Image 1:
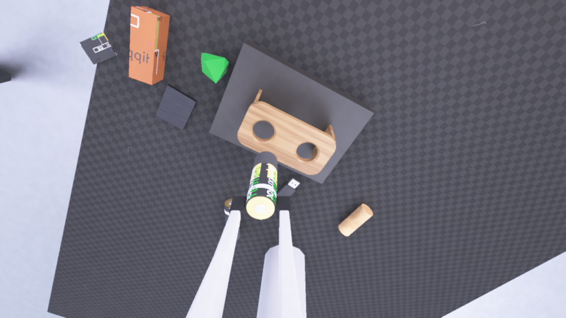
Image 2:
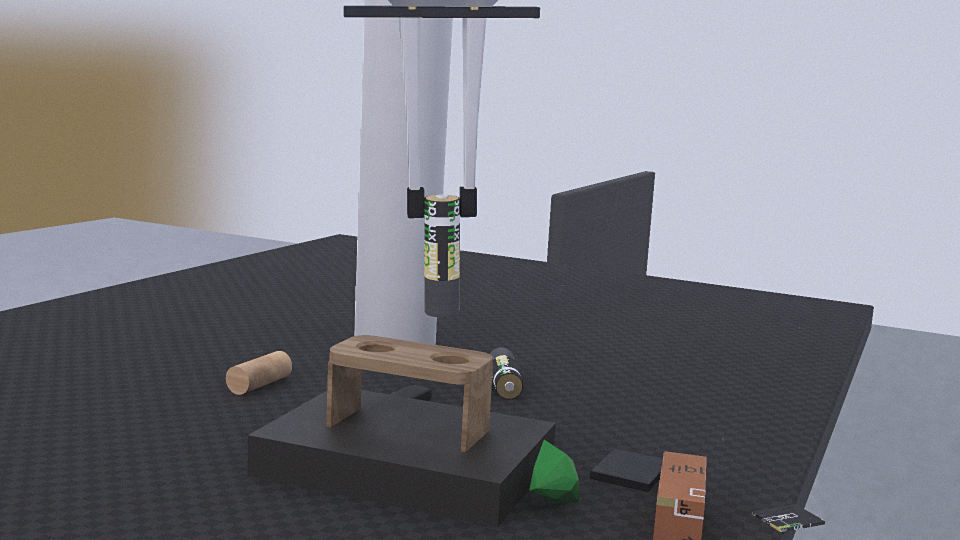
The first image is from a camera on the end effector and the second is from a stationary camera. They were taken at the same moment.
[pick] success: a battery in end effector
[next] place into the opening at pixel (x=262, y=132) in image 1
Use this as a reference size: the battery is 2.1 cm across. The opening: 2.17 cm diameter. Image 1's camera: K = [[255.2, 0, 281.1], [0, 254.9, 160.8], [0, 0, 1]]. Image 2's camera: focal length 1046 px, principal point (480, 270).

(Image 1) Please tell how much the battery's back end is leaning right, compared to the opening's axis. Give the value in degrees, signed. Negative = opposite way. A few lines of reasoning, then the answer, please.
Tip at (266, 161)
50 mm back along its center line: (262, 191)
If it were straight, that would be at (259, 195)
The difference has a component of 2.3 px right
At about 1.34 px/mm, that's 2.3 / 1.34 = 1.7 mm
Its back end leans asin(1.7 / 50) = 2° that way, so its tip points left
So: 2
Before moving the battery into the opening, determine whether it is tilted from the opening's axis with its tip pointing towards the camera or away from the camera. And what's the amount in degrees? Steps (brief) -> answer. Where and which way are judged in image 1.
If it were straight, the battery would be seen about 32° from end-on
It's seen about 27° from end-on
Its back end leans 32 - 27 = 5° towards the camera, so its tip points away from the camera
So: 5 degrees away
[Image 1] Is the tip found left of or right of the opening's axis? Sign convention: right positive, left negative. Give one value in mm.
9.4
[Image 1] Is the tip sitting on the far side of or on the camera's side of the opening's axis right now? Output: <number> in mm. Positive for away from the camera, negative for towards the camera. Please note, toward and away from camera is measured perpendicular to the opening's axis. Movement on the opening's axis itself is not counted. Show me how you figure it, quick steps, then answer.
Image 1: tip at (266, 161), opening at (262, 132)
Image 2: tip at (442, 312), opening at (451, 357)
Let g be the gap along the axis, d the offset away from image 1's camera, and s the offset to the right in image 1
s ≈ 9.4 mm
In image 1 it looks 25.0 mm out along the axis: 0.43 g + 0.9 d - 0.04 s = 25.0
In image 2 it looks 26.9 mm out along the axis: 0.96 g + 0.27 d + 0.04 s = 26.9
Solving: g = 22.8 mm, d = 17.3 mm
So: 17.3
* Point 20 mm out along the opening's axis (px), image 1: (260, 141)
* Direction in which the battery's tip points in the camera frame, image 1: [0.00, -0.45, 0.89]
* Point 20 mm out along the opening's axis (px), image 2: (453, 324)
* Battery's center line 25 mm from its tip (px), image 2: (442, 272)
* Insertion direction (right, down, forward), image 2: [-0.06, 0.98, 0.19]
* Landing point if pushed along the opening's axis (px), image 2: (440, 349)
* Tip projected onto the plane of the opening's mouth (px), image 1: (268, 149)
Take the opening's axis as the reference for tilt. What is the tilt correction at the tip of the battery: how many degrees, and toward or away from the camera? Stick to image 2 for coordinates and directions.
5° toward the camera
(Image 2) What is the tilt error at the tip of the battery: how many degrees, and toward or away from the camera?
5° away from the camera
